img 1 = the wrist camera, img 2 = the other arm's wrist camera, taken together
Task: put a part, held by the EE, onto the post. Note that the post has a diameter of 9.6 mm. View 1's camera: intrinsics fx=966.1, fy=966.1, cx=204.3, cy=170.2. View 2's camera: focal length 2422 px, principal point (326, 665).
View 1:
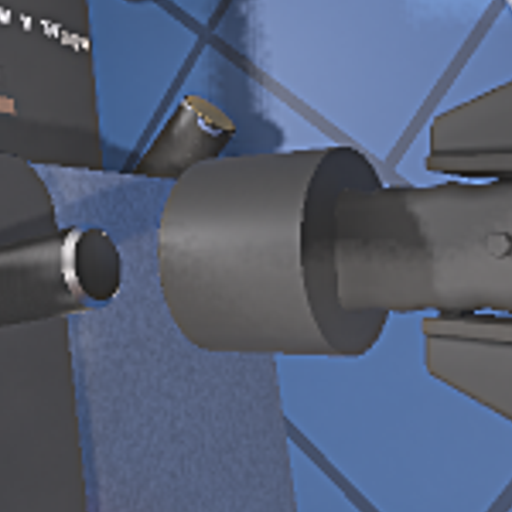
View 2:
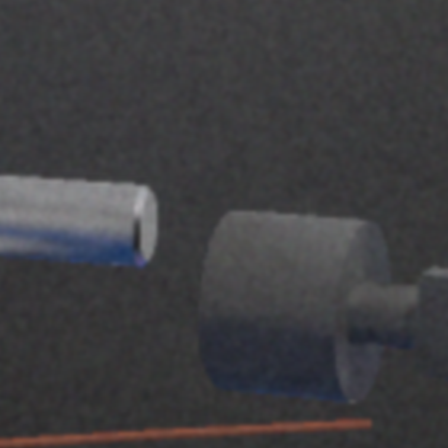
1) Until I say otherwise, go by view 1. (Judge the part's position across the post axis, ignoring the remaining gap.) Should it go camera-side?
Yes.

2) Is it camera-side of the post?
No.

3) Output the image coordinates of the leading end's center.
(214, 254)

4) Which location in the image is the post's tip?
(98, 264)

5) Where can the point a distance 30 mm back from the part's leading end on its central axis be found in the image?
(478, 246)

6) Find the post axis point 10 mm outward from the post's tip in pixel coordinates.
(169, 249)

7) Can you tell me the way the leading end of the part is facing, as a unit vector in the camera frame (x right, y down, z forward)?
[-0.82, 0.08, 0.57]

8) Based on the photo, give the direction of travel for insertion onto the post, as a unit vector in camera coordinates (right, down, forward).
[-0.81, 0.22, 0.55]

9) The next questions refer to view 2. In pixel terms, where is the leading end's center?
(228, 300)

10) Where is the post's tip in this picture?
(148, 226)

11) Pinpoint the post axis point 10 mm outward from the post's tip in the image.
(230, 232)

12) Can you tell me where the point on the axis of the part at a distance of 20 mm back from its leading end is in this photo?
(388, 314)

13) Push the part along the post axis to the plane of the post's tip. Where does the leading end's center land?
(145, 293)

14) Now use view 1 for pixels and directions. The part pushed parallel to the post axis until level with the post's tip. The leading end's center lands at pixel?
(143, 269)
